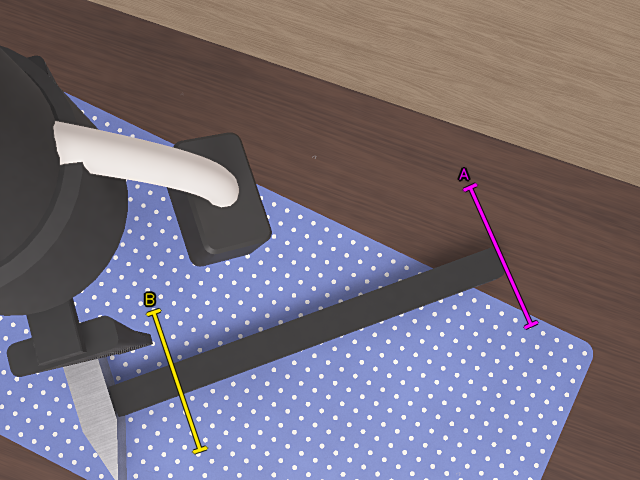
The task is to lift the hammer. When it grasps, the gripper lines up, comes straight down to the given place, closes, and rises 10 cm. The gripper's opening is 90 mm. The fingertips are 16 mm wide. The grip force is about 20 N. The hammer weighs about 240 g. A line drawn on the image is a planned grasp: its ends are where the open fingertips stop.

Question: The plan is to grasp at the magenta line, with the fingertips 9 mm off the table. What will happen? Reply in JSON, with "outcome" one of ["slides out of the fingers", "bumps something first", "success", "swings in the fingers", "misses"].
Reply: {"outcome": "swings in the fingers"}
